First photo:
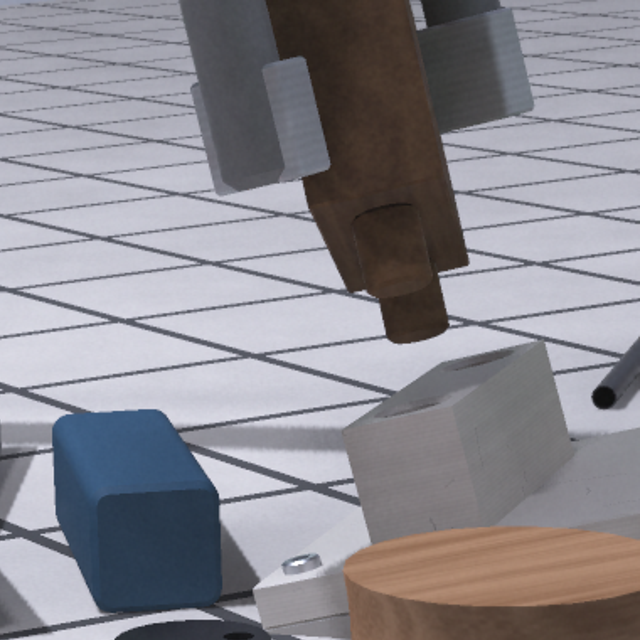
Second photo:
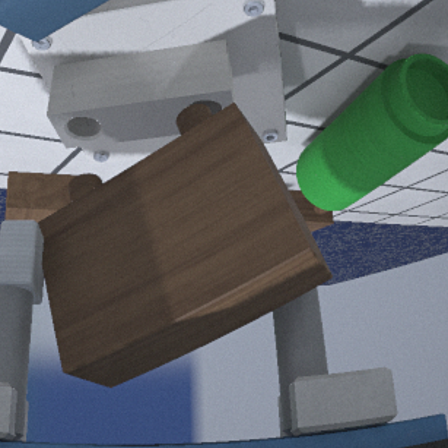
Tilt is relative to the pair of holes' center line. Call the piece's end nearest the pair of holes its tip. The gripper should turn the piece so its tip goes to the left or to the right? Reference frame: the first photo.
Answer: So the tip goes to the right.
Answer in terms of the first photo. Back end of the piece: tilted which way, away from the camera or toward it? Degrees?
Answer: Away from the camera, 18°
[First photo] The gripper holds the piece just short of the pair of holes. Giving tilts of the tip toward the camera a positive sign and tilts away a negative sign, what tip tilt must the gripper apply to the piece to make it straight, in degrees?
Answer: -18°
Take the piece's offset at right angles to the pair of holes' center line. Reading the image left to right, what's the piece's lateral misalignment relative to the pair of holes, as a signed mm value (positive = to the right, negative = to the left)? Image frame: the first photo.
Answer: -2 mm
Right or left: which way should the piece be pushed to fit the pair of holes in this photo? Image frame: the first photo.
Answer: It should be pushed to the right.
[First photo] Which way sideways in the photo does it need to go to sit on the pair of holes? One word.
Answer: right
